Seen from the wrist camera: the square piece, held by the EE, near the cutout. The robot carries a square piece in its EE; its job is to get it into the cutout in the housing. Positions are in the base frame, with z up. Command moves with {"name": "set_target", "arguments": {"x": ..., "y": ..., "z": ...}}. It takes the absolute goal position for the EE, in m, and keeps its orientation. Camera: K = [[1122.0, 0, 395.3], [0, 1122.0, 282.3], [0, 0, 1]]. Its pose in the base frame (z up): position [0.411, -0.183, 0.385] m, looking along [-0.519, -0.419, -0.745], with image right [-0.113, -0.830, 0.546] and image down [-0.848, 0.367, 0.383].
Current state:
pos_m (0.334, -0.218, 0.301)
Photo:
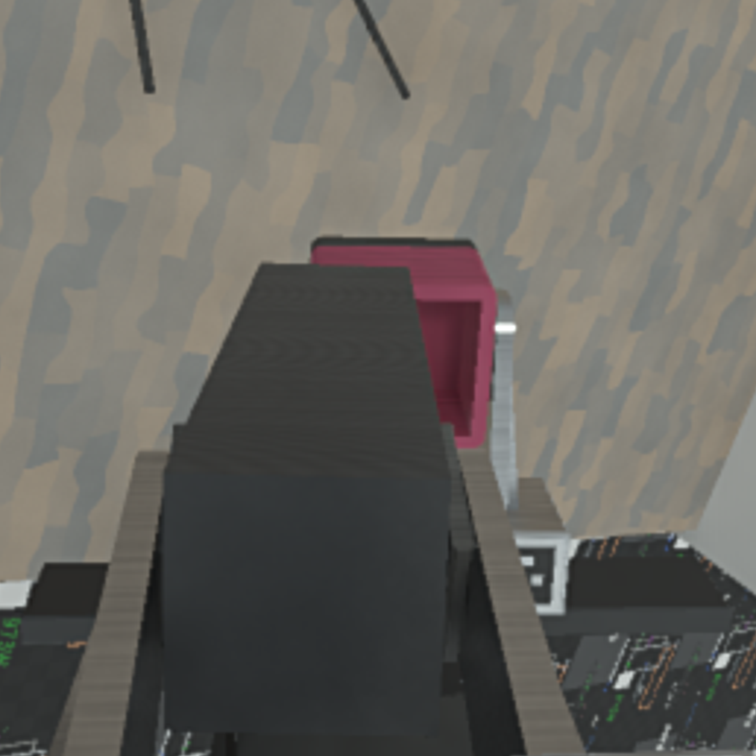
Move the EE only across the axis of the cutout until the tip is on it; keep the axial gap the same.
{"name": "set_target", "arguments": {"x": 0.321, "y": -0.226, "z": 0.307}}
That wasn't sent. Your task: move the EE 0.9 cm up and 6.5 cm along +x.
{"name": "set_target", "arguments": {"x": 0.399, "y": -0.218, "z": 0.310}}
